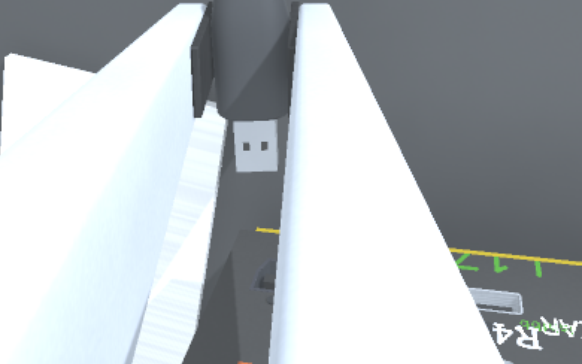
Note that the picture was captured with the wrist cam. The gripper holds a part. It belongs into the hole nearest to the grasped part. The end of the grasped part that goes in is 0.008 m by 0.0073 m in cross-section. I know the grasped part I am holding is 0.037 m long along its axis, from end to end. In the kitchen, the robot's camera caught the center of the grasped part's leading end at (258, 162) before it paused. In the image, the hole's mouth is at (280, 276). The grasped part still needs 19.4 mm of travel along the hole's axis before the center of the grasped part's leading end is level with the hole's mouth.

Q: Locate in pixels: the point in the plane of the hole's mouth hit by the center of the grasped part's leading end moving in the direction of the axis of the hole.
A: (261, 245)
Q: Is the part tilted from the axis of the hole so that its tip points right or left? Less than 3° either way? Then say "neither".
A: neither
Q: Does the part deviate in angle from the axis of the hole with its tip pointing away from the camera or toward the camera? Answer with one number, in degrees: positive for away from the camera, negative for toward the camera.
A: -0.3
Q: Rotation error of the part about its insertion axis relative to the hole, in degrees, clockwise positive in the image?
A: -10.1
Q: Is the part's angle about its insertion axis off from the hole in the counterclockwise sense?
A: Yes.
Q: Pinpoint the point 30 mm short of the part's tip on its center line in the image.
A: (250, 21)
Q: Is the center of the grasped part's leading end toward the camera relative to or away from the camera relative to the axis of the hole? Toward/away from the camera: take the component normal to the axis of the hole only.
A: away
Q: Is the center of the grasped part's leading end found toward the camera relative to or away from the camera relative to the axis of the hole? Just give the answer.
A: away
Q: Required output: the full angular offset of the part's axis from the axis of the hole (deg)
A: 1.3°
